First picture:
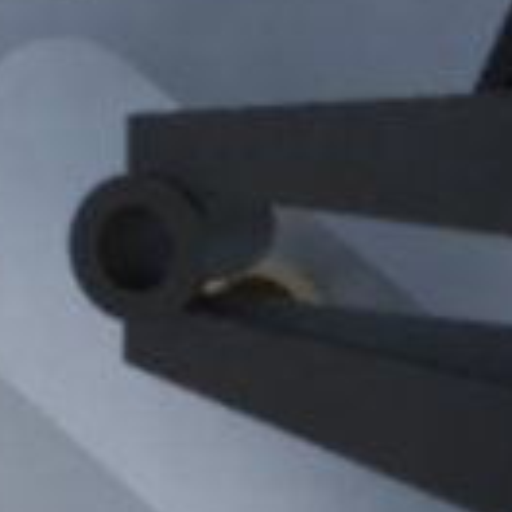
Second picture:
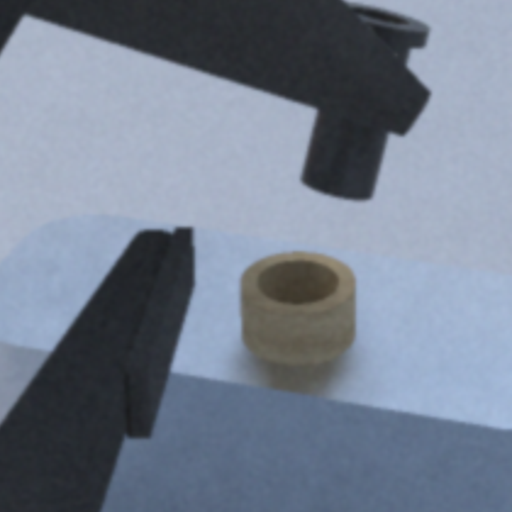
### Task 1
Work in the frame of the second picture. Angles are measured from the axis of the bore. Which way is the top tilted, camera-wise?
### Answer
Away from the camera.
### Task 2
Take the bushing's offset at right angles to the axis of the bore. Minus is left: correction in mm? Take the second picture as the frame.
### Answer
-4.8 mm
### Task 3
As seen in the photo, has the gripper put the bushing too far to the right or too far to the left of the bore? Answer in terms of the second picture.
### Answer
It has put it too far to the right.
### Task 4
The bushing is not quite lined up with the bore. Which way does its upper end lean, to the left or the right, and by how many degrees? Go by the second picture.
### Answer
To the right, 14°
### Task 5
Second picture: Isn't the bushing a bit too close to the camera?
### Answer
Yes
